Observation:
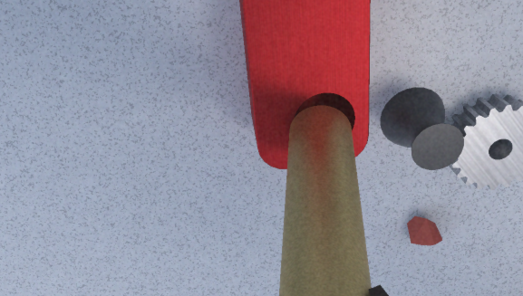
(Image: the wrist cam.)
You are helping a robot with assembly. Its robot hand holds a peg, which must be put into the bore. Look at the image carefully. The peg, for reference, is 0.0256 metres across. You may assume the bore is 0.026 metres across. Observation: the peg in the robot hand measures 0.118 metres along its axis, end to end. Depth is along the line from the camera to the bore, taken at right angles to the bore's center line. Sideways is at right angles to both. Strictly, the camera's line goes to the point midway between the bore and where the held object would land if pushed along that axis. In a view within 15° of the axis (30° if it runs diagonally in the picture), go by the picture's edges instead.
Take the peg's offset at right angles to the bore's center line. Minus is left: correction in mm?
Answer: 3.4 mm
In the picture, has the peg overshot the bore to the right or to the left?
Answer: It has overshot to the left.
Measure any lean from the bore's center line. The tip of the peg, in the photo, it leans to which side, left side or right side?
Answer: right
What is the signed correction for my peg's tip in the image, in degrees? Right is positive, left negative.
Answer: -11°
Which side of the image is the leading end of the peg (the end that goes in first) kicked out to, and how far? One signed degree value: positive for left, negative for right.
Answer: -11°
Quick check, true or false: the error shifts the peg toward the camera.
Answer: False
